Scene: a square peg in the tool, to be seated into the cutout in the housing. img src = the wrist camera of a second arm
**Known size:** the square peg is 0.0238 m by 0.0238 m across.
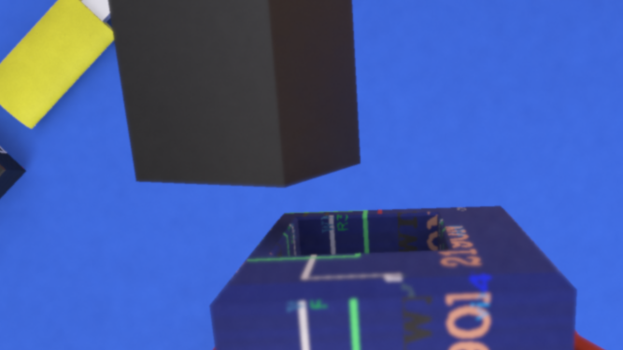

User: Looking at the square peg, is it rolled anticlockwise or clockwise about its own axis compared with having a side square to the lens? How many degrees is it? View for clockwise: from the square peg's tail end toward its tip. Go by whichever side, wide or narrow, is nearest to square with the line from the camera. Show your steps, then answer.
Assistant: Across its tip, its midline runs from [192, 169] to [327, 174]
Square to the camera, that would run from [173, 176] to [335, 167]
So it's rolled about 34° clockwise
Final answer: 34° clockwise

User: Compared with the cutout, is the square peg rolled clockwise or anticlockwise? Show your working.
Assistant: Across its tip, its midline runs from [192, 169] to [327, 174]
Matched to the cutout, that would run from [177, 174] to [335, 169]
So it's rolled about 22° clockwise
Final answer: Clockwise

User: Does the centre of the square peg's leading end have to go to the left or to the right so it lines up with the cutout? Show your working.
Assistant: Tip at [257, 171], cutout at [365, 231]
Gap along the axis ≈ 9.9 mm
Pushed straight in, it lands at [263, 234]
Its miss has a component of 101.6 px to the left
Scale that way ≈ 6.43 px/mm
Offset = 101.6 / 6.43 = 15.8 mm
Final answer: Right
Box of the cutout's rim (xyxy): [271, 212, 450, 255]
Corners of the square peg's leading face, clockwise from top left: [136, 181], [237, 160], [360, 163], [284, 187]
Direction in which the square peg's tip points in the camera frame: [0.02, 0.96, 0.28]
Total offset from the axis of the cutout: 16.0 mm
